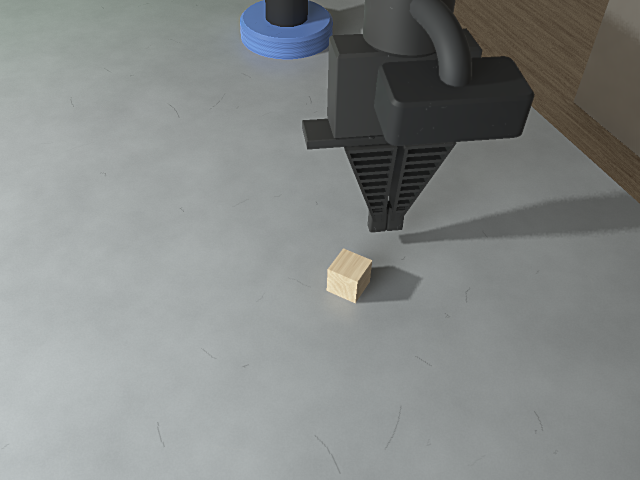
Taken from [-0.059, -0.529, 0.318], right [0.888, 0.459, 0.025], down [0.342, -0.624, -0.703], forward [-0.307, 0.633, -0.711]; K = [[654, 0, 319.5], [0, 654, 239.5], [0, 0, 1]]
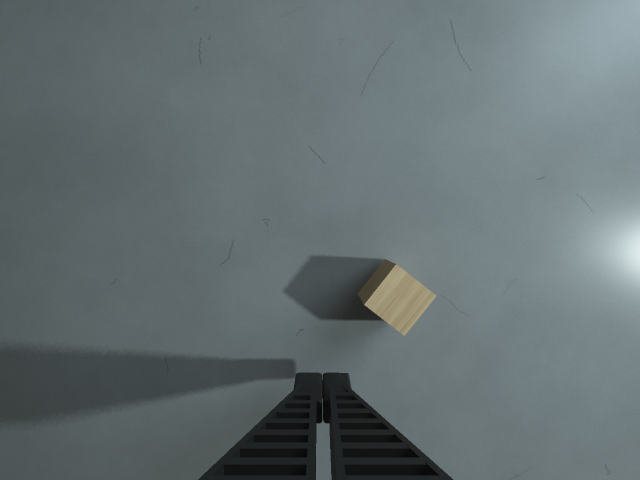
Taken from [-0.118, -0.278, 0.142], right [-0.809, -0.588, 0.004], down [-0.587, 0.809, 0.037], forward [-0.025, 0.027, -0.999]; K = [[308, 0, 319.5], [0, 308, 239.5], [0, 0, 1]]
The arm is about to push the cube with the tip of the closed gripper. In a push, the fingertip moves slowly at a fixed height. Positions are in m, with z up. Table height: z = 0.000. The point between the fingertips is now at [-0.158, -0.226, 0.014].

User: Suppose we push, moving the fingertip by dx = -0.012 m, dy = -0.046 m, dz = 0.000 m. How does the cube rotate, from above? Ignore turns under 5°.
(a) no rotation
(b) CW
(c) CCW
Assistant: c

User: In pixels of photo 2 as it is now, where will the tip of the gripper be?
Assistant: [410, 312]
